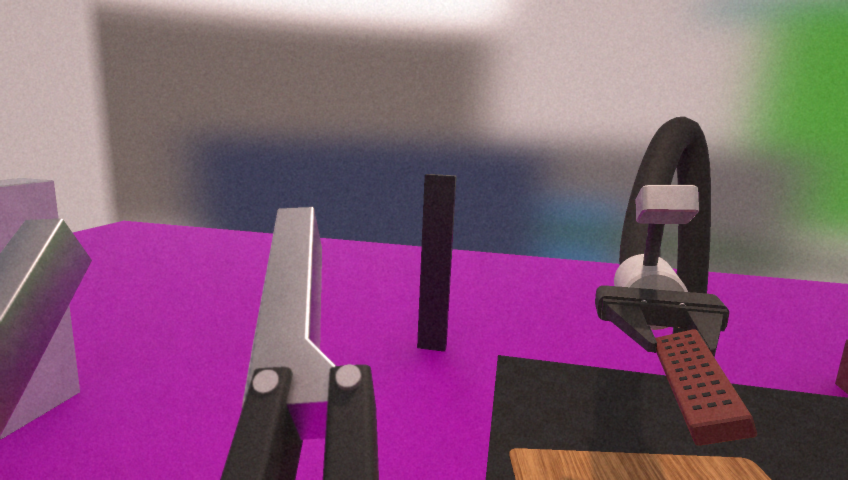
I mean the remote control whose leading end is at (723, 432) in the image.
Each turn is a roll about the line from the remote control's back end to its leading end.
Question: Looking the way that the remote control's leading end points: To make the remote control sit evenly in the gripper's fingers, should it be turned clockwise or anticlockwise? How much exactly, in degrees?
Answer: Anticlockwise, 21°

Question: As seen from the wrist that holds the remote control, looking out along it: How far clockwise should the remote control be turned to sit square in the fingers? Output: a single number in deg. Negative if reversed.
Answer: -21

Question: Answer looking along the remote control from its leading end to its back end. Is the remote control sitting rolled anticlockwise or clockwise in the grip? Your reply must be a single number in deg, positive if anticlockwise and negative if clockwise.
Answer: 21
